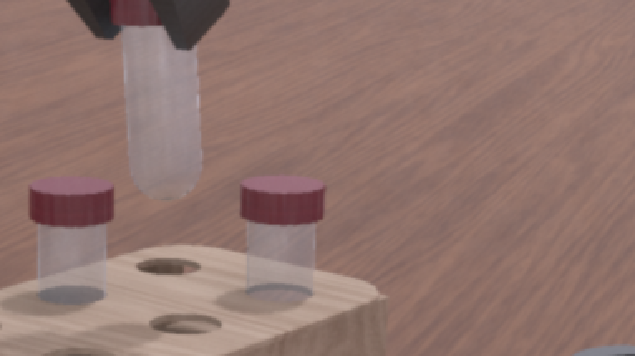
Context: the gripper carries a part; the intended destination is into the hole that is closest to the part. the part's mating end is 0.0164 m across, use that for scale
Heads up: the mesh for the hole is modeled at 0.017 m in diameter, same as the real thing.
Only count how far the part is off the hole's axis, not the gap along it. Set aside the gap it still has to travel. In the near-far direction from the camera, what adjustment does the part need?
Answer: Move it nearer the camera.
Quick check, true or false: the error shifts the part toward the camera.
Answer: False
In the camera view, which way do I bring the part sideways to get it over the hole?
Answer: To the right
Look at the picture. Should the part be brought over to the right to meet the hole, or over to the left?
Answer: right
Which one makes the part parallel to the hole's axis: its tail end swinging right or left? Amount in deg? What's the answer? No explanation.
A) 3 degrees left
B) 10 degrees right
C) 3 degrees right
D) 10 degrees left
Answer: C
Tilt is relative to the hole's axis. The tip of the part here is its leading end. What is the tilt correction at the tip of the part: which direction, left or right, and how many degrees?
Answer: Left, 3°
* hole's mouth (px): [185, 323]
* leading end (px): [167, 199]
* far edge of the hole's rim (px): [185, 313]
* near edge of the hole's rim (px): [185, 334]
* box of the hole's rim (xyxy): [149, 313, 222, 334]
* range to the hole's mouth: 42.4 cm
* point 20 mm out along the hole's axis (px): [186, 240]
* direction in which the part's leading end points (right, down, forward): [0.05, 0.94, 0.33]
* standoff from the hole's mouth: 28.6 mm
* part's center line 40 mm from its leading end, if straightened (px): [169, 22]
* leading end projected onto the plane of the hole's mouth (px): [166, 319]
